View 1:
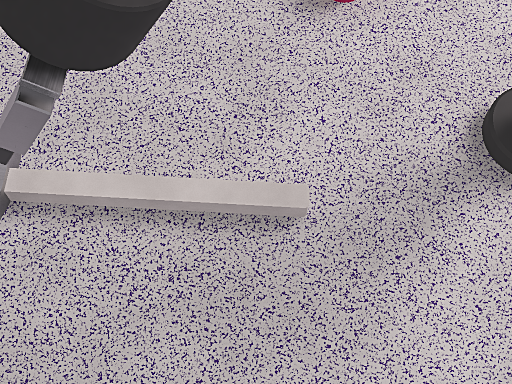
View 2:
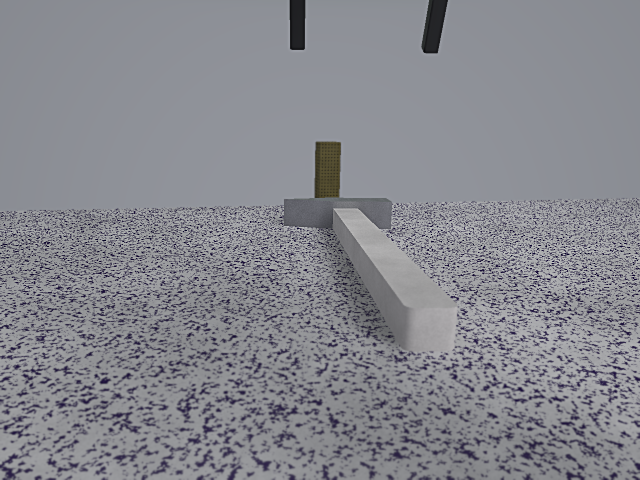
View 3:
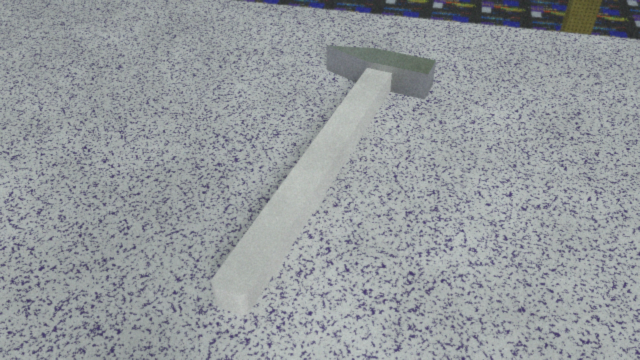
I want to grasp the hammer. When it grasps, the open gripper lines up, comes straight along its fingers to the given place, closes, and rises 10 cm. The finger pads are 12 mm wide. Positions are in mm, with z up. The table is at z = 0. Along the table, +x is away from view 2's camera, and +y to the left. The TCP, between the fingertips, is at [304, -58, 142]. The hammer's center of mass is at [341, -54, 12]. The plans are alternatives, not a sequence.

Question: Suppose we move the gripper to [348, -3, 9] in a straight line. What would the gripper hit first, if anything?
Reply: The hammer

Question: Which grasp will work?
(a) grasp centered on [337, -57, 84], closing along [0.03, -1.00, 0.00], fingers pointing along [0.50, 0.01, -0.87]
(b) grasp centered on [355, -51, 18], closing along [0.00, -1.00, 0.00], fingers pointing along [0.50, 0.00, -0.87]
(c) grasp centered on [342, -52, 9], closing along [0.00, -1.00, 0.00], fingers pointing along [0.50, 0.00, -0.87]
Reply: (c)

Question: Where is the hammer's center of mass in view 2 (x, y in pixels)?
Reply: [349, 217]

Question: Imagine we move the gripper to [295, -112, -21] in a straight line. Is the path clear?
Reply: No

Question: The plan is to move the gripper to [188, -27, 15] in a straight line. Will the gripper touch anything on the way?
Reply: Yes.
